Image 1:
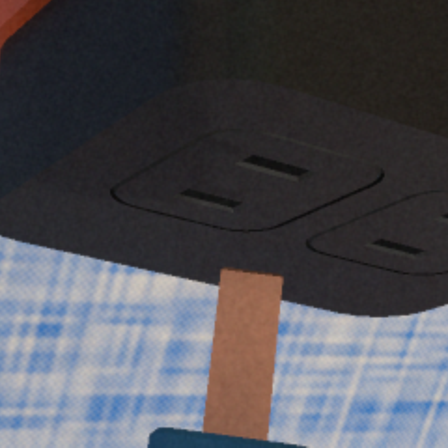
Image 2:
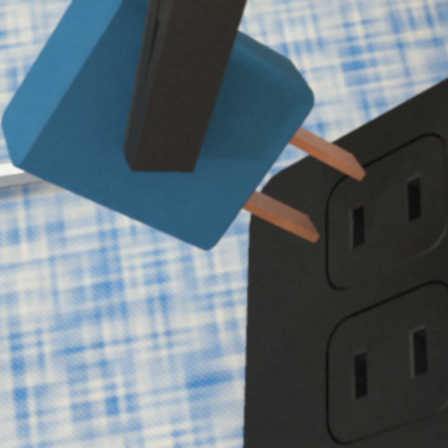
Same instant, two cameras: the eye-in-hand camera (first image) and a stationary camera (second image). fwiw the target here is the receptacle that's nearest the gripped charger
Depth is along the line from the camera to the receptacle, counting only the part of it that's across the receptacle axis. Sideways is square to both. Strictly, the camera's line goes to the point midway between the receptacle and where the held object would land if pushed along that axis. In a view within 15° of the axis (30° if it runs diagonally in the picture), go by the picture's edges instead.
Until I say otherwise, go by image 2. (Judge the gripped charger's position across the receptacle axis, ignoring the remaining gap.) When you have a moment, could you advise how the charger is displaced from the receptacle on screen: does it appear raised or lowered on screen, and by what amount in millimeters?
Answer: Lowered, 1.8 mm
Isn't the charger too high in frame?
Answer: No
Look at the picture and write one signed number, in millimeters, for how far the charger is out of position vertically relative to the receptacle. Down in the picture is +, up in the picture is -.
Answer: +1.8 mm
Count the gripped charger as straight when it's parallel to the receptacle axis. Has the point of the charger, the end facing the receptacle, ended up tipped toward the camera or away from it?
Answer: Toward the camera
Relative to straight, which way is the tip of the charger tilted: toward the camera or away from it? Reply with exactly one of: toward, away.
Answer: toward
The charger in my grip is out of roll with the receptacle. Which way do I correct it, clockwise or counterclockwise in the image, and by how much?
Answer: Clockwise, by 32°.
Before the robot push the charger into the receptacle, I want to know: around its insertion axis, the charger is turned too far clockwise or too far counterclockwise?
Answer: Too far counterclockwise
